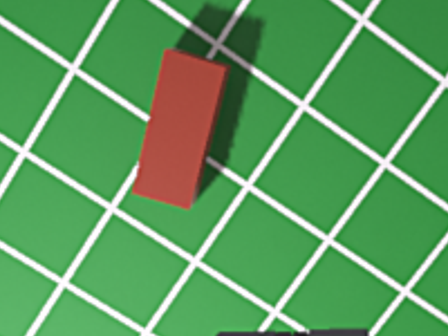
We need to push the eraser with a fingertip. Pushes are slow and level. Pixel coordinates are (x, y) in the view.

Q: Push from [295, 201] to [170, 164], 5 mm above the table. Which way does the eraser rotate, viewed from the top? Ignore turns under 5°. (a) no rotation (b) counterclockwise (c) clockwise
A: c
